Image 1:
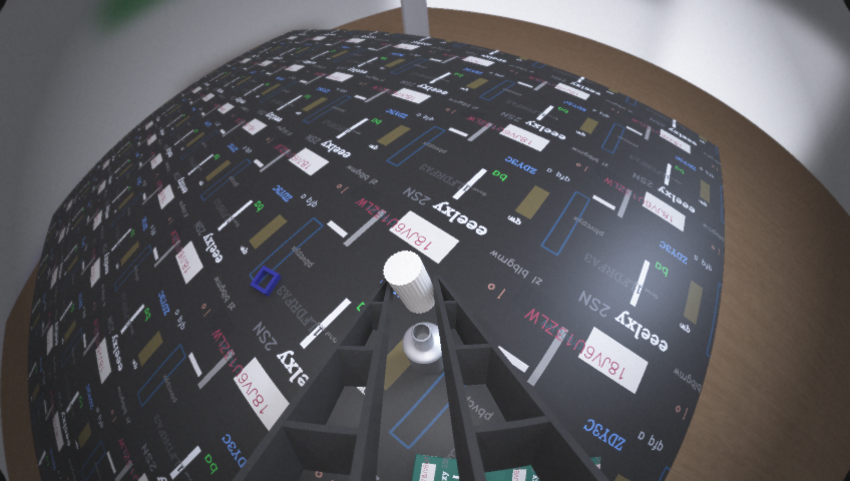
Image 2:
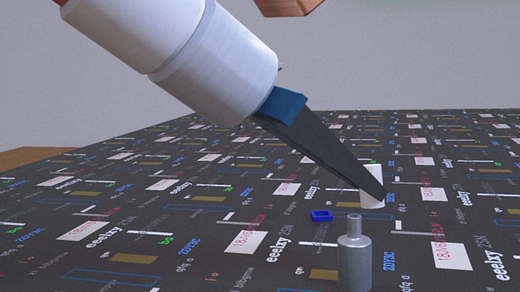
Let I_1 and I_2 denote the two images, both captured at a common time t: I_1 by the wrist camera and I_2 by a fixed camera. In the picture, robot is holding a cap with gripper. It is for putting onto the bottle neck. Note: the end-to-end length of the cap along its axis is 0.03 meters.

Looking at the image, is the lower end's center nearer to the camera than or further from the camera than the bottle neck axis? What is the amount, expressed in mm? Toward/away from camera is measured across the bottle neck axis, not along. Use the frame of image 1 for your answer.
further, 16 mm
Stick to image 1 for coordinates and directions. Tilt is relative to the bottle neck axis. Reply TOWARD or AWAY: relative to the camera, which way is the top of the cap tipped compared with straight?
AWAY
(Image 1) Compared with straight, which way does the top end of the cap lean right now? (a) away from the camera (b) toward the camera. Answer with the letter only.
a
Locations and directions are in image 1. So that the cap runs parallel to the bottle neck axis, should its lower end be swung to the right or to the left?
left
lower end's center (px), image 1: x=420, y=298
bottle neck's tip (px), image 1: x=421, y=332
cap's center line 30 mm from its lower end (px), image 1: x=402, y=267
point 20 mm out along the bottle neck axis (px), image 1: x=417, y=317
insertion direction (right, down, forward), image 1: [0.08, 0.58, 0.81]
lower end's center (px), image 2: x=372, y=206
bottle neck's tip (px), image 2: x=354, y=215
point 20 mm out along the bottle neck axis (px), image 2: x=353, y=188
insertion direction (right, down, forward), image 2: [0.04, 0.98, 0.19]
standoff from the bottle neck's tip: 4 mm
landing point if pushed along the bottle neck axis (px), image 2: x=372, y=211
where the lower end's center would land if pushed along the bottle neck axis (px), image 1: x=421, y=301
